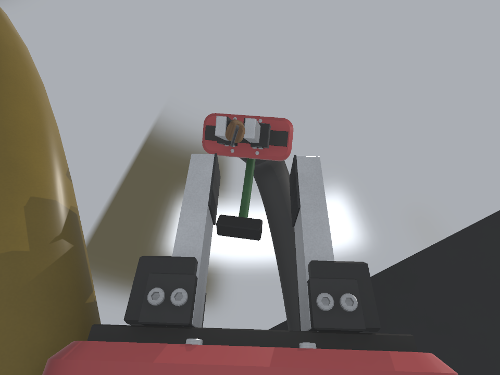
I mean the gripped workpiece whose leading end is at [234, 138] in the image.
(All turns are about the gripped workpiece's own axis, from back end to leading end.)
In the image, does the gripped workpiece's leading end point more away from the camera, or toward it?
Toward
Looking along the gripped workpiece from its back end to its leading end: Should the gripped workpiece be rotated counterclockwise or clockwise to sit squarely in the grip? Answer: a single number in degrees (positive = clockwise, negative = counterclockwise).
15
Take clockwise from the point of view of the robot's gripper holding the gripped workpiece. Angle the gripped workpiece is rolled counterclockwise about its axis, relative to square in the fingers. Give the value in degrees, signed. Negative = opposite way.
15
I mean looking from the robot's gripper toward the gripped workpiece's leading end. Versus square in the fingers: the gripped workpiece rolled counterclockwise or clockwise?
Counterclockwise
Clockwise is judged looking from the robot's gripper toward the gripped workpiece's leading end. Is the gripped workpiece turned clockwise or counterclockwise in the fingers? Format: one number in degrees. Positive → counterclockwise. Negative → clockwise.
15
